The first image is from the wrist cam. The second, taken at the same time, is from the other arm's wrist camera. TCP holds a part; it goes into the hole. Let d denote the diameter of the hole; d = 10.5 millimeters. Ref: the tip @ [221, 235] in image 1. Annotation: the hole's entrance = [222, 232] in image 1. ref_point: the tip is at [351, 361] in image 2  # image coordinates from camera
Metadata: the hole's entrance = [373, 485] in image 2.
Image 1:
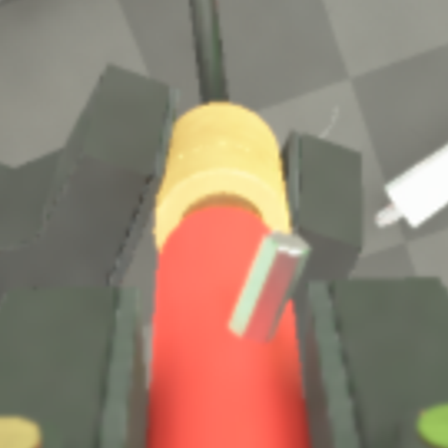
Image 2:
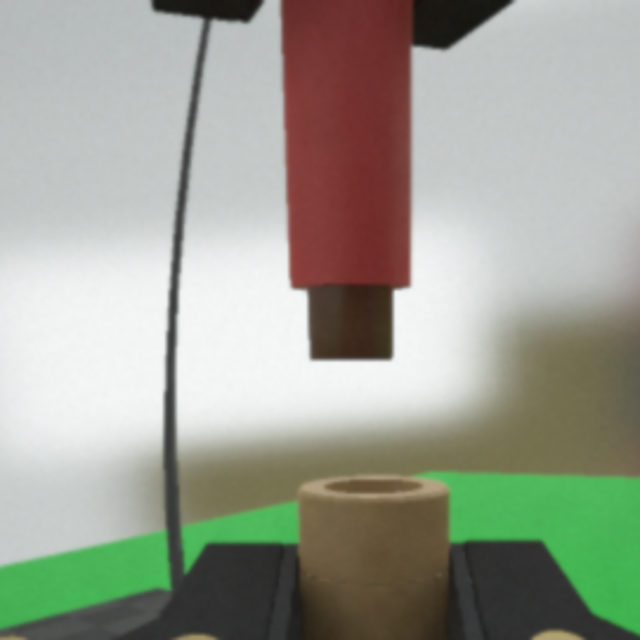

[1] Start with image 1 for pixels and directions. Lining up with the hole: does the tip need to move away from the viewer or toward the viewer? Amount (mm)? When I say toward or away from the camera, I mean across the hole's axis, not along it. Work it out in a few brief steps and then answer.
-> Image 1: tip at [221, 235], hole at [222, 232]
Image 2: tip at [351, 361], hole at [373, 485]
Let g be the gap along the axis, d the offset away from image 1's camera, and s the offset to the right in image 1
s ≈ -0.2 mm
In image 1 it looks 0.2 mm out along the axis: 0.41 g + 0.91 d = 0.2
In image 2 it looks 13.2 mm out along the axis: 0.99 g - 0.14 d + 0.06 s = 13.2
Solving: g = 12.6 mm, d = -5.4 mm
Answer: Away, 5.4 mm
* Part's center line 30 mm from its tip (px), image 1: [225, 381]
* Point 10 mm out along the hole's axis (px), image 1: [223, 270]
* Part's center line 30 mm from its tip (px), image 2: [346, 44]
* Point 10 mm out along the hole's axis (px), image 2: [372, 387]
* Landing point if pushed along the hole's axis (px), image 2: [353, 479]
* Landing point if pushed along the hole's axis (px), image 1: [219, 190]
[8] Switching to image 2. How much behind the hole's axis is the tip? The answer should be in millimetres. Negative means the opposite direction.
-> 5.0
